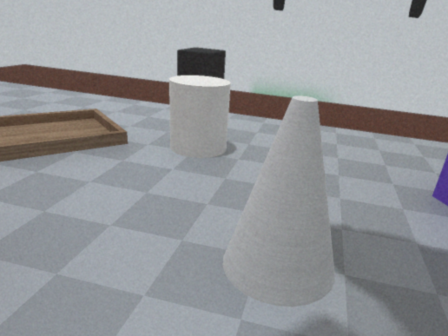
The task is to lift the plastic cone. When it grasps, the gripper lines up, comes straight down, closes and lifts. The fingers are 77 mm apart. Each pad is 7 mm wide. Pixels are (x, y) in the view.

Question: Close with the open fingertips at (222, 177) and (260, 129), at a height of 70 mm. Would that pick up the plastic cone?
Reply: No.
